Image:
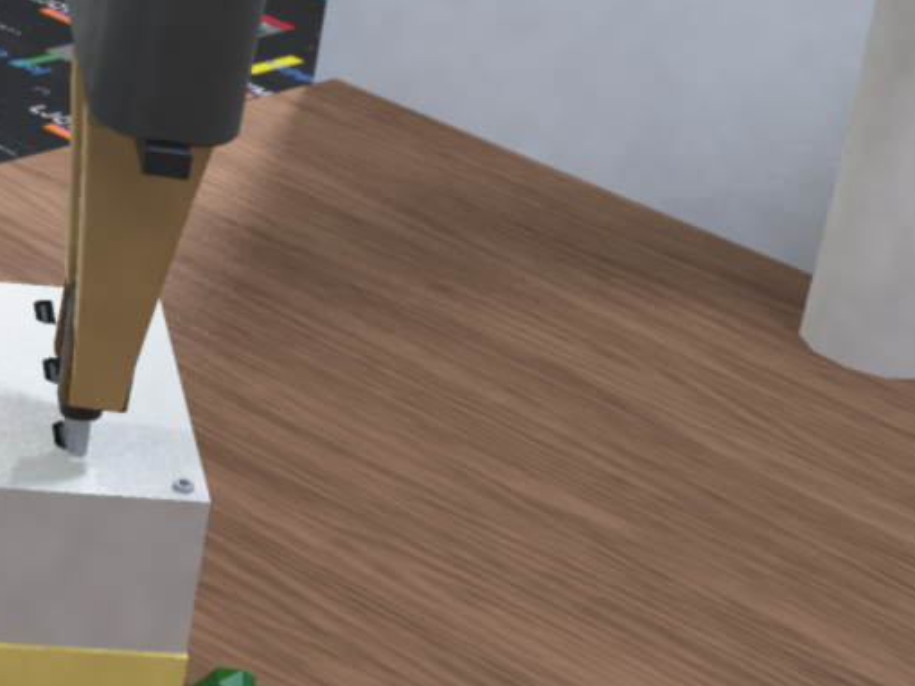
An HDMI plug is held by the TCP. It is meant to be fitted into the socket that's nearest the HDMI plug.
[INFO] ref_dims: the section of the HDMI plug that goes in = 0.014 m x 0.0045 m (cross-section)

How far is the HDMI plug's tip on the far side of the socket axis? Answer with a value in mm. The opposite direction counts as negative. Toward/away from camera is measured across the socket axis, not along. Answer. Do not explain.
-3
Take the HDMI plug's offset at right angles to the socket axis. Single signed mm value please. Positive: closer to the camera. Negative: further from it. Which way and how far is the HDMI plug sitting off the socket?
3
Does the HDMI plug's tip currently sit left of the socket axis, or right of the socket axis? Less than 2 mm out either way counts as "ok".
right
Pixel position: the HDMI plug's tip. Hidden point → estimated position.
(74, 441)
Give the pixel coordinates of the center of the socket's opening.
(64, 435)
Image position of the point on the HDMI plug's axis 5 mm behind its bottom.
(76, 421)
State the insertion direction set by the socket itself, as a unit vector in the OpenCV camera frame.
[-0.14, 0.89, 0.43]
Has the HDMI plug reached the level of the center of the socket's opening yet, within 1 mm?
yes
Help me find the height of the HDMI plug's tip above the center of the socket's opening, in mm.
0 mm
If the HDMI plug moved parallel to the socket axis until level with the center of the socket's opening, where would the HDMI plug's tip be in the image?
(74, 442)
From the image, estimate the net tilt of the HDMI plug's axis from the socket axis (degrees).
2°
